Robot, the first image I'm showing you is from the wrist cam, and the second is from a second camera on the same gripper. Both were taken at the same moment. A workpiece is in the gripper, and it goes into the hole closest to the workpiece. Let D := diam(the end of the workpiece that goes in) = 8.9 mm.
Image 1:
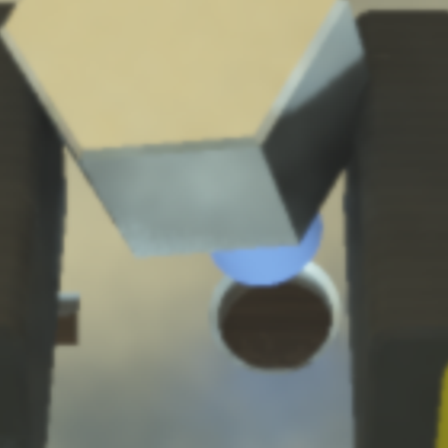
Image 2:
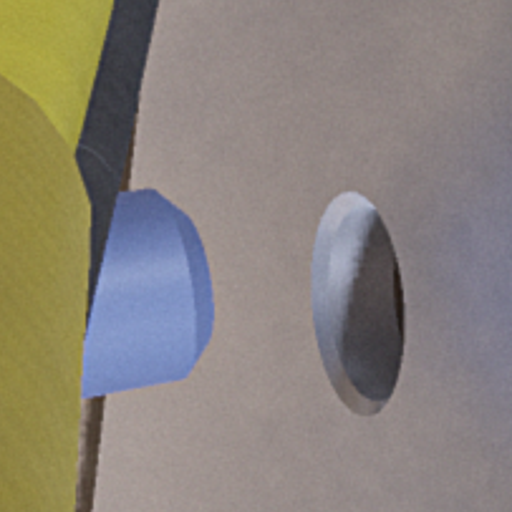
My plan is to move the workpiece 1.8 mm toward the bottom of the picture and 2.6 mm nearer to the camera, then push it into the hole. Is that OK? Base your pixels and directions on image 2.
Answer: No. Swing the workpiece's back end 5° toward the top of the picture and 4° nearer to the camera, pivoting on its tip. Then make that move, and slide it straight in.
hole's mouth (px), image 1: [274, 313]
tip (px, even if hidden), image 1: [267, 238]
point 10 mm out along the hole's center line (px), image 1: [264, 259]
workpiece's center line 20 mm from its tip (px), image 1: [213, 112]
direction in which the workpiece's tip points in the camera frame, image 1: [0.12, 0.35, 0.93]
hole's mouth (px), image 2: [355, 304]
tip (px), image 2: [191, 279]
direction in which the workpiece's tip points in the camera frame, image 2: [0.92, -0.17, 0.35]
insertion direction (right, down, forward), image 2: [0.91, -0.08, 0.41]
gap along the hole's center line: 6.9 mm
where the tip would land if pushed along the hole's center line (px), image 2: [329, 268]
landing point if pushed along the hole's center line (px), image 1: [274, 276]
